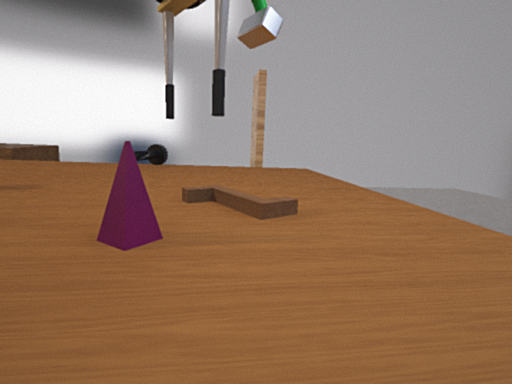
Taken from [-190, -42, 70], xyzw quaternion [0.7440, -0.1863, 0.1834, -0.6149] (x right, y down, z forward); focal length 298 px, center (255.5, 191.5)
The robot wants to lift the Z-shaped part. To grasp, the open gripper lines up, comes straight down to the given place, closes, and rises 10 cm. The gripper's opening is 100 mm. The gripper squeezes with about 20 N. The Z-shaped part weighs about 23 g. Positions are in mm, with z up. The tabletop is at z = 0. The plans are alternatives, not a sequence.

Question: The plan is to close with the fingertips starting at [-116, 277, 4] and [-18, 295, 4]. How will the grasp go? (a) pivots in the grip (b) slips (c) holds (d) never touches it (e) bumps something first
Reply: d

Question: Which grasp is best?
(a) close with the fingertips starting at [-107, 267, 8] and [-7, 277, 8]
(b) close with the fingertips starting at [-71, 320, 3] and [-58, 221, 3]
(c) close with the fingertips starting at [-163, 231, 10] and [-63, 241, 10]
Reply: (a)

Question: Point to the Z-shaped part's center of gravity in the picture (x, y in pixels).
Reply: [236, 200]

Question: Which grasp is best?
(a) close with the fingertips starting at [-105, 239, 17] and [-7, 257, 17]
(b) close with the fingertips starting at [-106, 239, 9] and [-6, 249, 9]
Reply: (b)

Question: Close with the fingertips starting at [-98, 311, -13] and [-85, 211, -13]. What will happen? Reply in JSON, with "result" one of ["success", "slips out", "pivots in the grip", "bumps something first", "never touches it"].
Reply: {"result": "bumps something first"}
